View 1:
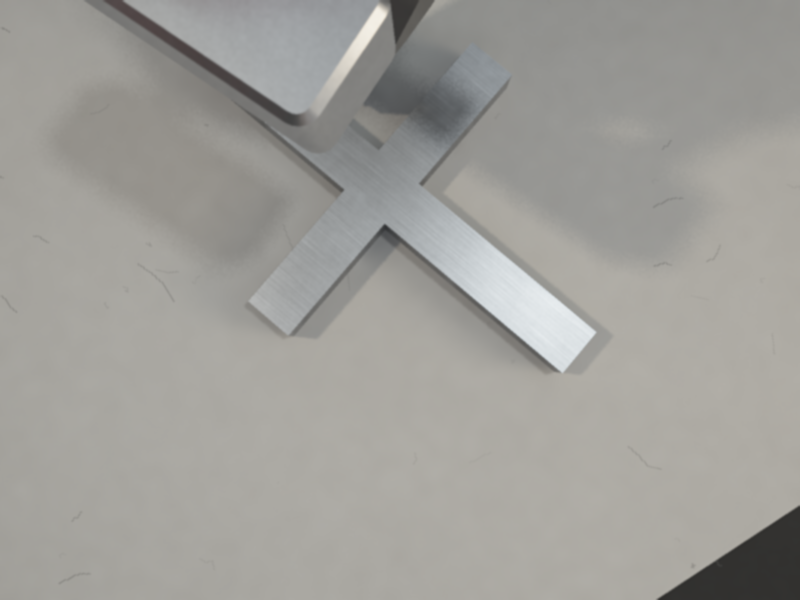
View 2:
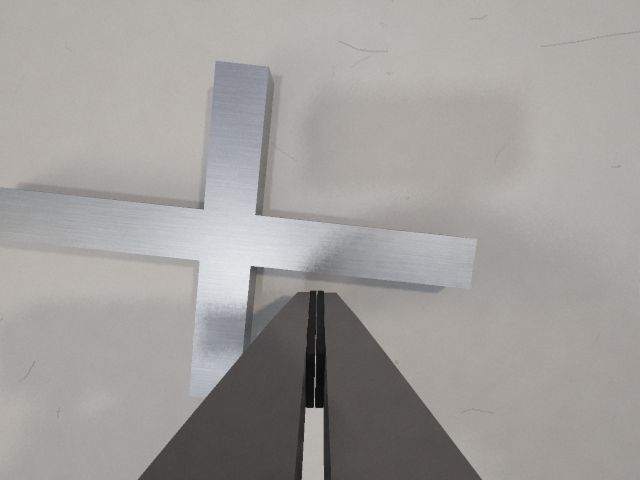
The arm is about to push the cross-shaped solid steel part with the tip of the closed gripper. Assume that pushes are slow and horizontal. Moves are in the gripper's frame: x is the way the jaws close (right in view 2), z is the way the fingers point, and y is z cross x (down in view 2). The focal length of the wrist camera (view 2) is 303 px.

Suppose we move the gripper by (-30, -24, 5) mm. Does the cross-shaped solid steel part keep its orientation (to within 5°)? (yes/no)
yes

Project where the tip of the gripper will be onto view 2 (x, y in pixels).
(228, 239)

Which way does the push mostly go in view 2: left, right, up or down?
left

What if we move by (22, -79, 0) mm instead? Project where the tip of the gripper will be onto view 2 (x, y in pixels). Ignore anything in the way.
(403, 50)

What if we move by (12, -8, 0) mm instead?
(353, 291)
